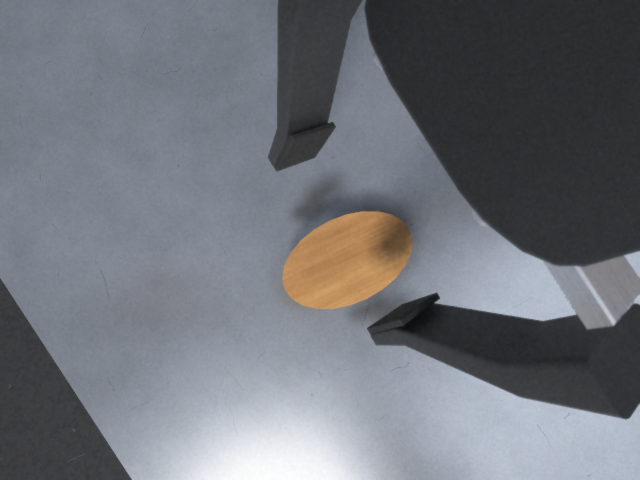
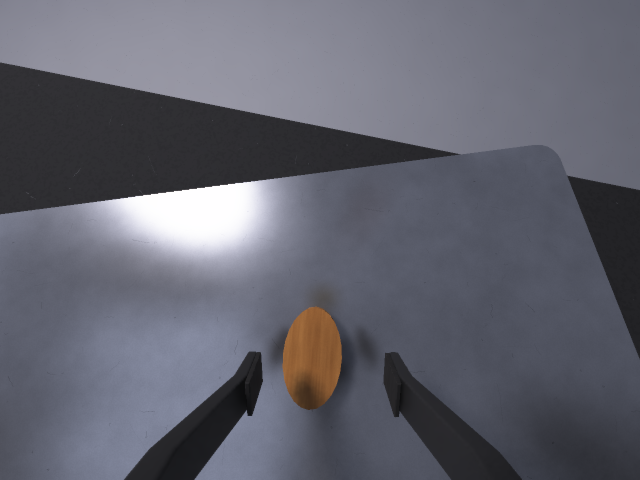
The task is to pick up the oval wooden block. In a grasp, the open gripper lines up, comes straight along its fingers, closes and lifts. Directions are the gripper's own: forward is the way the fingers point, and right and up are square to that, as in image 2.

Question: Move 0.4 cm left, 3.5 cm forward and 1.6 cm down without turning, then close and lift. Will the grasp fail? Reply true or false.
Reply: false

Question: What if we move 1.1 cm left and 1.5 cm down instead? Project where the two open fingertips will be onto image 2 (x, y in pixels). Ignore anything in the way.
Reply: [244, 389] and [362, 390]

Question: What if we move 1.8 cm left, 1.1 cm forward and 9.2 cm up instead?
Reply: [224, 200] and [354, 199]

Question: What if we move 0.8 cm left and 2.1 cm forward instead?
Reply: [257, 343] and [363, 343]

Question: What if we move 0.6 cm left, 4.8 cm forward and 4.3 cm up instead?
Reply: [266, 266] and [361, 266]
